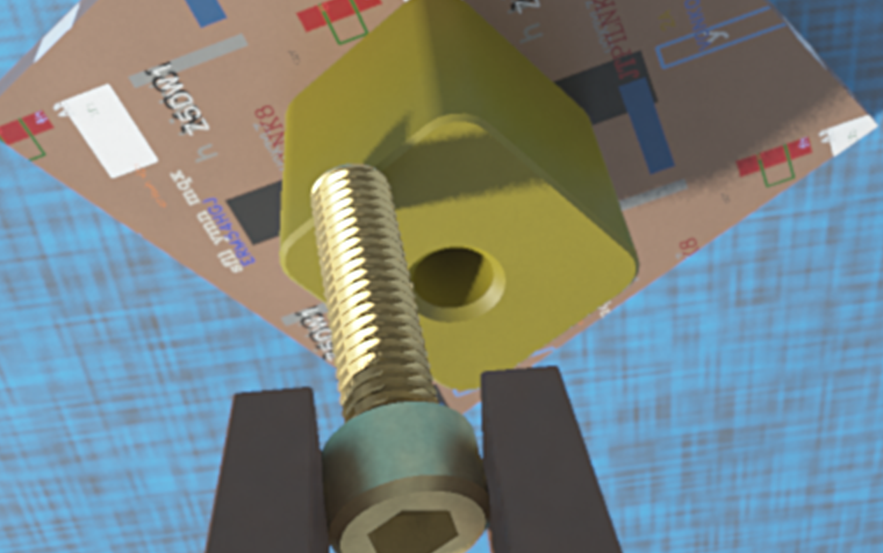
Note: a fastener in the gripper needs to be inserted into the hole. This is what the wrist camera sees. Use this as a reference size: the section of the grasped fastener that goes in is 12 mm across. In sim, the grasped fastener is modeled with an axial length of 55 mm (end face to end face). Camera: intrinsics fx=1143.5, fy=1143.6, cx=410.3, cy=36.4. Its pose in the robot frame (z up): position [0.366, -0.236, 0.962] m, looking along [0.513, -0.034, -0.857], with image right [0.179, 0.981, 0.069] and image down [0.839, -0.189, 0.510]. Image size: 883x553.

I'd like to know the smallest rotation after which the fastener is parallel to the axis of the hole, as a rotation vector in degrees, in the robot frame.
[5, -6, 0]
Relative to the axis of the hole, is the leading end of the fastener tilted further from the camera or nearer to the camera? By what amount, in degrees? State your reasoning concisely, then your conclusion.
Leading end at [350, 191]
50 mm back along its center line: [406, 494]
If it were straight, that would be at [360, 473]
The difference has a component of 29.1 px further from the camera
At about 5.87 px/mm, that's 29.1 / 5.87 = 5.0 mm
Its tail end leans asin(5.0 / 50) = 6° that way, so its leading end points nearer to the camera
=> Nearer, 6°
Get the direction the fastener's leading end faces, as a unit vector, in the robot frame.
[-0.11, -0.08, -0.99]
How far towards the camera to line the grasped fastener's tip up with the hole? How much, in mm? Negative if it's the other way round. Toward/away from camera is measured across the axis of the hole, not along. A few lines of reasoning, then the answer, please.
Leading end at [350, 191], hole at [454, 284]
Gap along the axis ≈ 0.9 mm
Pushed straight in, it lands at [349, 187]
Its miss has a component of 107.0 px nearer to the camera
Scale that way ≈ 4.99 px/mm
Offset = 107.0 / 4.99 = 21.4 mm
=> -21.4
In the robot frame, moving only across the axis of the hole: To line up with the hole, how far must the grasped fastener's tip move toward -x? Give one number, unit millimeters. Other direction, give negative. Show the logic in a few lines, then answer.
Move to the right ≈ 14.5 mm, along [0.11, 0.99, 0.00]
Move further from the camera ≈ 21.5 mm, along [0.99, -0.11, 0.00]
x: 14.5 × 0.11 + 21.5 × 0.99 = 22.9 mm
=> -22.9
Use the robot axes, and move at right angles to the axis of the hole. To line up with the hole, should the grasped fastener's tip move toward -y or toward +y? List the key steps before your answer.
Move to the right ≈ 14.5 mm, along [0.11, 0.99, 0.00]
Move further from the camera ≈ 21.5 mm, along [0.99, -0.11, 0.00]
y: 14.5 × 0.99 + 21.5 × -0.11 = 12.0 mm
=> +y
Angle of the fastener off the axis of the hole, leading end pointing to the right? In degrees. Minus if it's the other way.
-5
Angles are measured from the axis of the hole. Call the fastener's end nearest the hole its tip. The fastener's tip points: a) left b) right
a
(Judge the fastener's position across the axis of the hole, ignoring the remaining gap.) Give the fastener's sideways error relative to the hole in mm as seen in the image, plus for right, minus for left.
-14.5 mm
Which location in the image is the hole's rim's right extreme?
[495, 280]
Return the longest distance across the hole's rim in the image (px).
83 px
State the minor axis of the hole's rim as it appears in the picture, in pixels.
61 px
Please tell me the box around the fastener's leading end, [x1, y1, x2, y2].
[311, 162, 388, 219]
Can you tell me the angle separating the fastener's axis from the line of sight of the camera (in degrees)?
44°
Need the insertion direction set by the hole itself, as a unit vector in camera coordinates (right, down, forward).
[-0.07, -0.51, 0.86]
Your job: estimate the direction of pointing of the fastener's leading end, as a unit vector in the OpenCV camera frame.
[-0.17, -0.58, 0.80]
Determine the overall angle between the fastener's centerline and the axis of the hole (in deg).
8°
